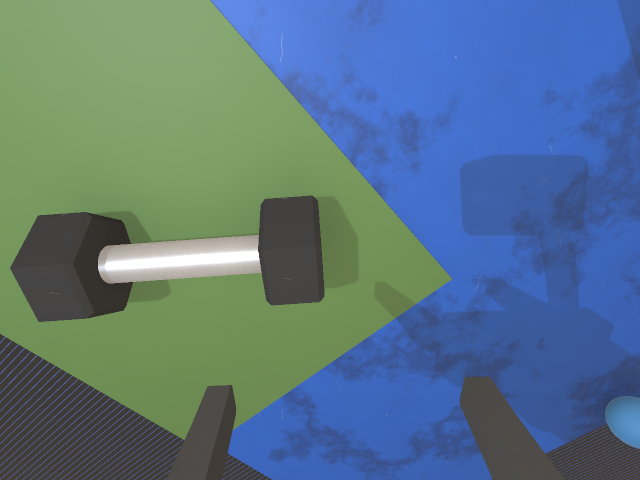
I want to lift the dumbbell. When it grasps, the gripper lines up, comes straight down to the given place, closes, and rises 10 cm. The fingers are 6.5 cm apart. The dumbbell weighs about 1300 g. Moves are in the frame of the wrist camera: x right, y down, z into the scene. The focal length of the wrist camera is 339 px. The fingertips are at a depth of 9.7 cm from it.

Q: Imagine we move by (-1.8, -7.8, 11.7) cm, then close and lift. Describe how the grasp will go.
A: It slips out as the fingers close.

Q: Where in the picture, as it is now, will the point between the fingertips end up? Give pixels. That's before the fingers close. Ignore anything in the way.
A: (304, 185)

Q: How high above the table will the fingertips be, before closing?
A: 1.4 cm

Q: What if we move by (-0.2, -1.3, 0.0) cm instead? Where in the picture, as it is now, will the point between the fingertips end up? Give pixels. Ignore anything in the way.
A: (340, 345)

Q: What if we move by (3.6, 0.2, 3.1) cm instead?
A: (437, 360)

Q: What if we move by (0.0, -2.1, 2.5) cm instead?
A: (342, 302)

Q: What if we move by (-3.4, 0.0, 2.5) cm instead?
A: (248, 361)

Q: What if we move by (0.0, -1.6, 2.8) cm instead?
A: (342, 314)

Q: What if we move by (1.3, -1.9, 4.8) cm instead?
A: (369, 298)

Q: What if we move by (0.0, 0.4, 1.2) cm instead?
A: (345, 387)
